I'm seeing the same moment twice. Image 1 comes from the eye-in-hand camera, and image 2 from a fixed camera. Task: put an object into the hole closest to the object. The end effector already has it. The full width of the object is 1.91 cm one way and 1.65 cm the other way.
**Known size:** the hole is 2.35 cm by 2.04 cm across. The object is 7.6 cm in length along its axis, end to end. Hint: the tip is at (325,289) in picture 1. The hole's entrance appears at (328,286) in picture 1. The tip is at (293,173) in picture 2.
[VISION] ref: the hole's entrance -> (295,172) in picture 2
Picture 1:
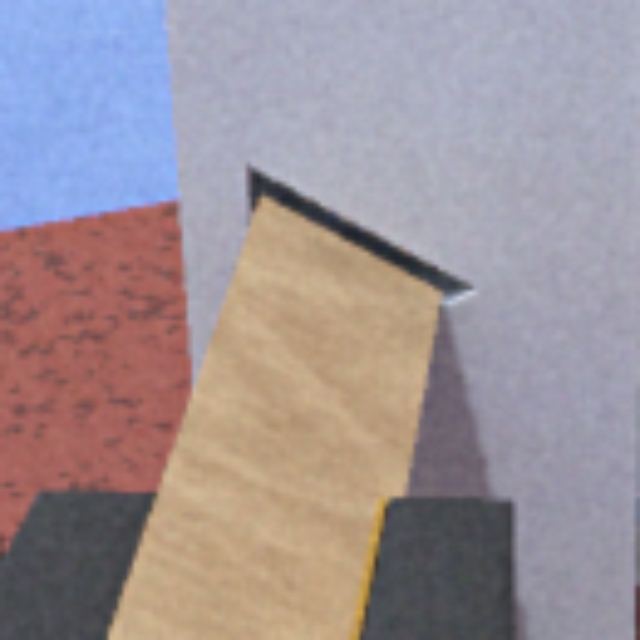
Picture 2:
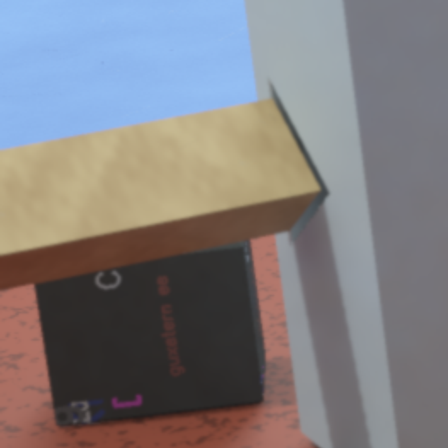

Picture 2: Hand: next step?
It's lined up and straight, so guide it straight in.
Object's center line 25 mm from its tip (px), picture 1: (291,413)
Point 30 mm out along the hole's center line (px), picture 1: (287,437)
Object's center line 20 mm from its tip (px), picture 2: (152,201)
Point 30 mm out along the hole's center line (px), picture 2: (80,214)
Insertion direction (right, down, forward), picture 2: [0.88, -0.21, 0.42]
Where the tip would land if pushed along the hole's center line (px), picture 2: (294,173)
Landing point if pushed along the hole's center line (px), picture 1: (325,288)
